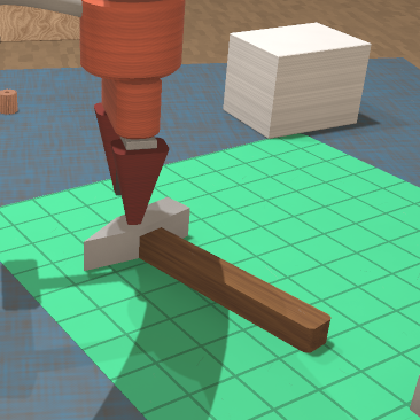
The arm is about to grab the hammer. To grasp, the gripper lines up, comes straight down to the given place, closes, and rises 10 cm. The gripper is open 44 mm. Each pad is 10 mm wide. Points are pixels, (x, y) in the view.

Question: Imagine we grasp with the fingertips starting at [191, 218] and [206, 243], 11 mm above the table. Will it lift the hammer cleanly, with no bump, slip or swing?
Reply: No
